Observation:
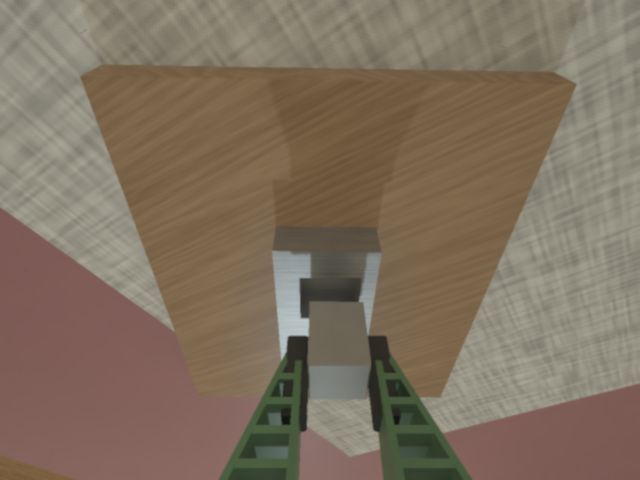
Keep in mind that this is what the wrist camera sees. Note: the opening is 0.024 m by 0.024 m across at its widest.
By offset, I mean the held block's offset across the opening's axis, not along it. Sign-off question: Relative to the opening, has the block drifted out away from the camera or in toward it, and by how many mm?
Out away from the camera, 1.8 mm

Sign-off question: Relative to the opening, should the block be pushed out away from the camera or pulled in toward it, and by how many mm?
In toward the camera, 1.8 mm

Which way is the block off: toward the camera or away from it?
Away from the camera, 1.8 mm.

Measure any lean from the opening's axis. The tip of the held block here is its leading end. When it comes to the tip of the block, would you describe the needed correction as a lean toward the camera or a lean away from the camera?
Toward

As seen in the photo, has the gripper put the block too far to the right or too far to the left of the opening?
It has put it too far to the right.

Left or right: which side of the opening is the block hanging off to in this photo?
right
